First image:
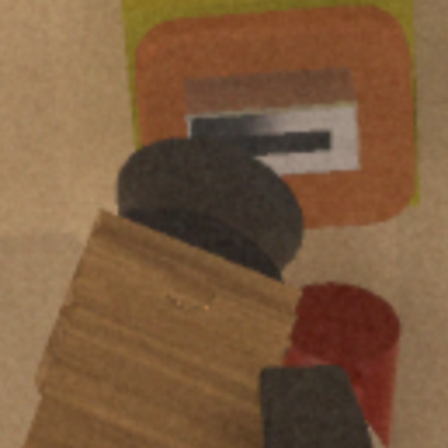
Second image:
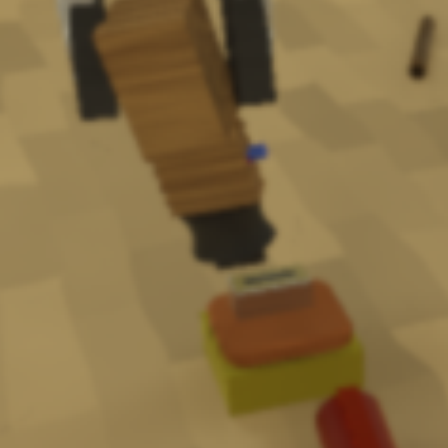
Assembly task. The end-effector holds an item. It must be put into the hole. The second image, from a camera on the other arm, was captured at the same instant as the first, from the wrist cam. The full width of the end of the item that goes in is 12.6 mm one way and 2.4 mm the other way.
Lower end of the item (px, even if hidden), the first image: (220, 172)
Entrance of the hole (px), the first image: (274, 144)
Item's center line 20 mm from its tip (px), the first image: (184, 289)
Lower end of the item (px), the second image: (242, 264)
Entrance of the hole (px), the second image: (269, 277)
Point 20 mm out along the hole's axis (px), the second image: (264, 205)
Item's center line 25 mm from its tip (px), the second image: (210, 177)
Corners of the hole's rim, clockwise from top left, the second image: (242, 279), (293, 270), (296, 275), (244, 285)
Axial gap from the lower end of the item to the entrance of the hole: 4.9 mm
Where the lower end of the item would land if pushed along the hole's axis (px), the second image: (244, 281)
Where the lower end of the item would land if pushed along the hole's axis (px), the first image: (218, 147)

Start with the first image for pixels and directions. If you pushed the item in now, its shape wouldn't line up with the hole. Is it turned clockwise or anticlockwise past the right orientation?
It's turned clockwise past it.

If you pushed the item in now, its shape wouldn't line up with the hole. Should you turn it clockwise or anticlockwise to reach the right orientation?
Turn it anticlockwise.

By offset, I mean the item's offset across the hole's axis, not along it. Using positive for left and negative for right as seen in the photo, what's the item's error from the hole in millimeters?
+6.3 mm

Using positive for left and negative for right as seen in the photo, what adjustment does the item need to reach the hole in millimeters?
-6.3 mm

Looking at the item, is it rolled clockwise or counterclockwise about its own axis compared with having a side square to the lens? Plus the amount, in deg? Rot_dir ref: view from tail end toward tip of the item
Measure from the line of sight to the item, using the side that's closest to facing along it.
4° clockwise

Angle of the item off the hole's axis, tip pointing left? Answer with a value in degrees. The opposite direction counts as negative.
-13

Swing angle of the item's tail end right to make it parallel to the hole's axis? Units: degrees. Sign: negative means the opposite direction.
13

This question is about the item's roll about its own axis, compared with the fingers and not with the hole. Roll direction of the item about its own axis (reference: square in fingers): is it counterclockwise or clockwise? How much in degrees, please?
18° clockwise

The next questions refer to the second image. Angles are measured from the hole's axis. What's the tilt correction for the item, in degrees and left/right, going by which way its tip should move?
13° left

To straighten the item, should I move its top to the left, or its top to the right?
Top to the right

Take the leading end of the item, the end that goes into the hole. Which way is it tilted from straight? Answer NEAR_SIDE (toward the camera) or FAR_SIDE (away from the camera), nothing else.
FAR_SIDE

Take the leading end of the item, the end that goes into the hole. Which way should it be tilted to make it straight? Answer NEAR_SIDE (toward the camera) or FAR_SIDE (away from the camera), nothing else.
NEAR_SIDE
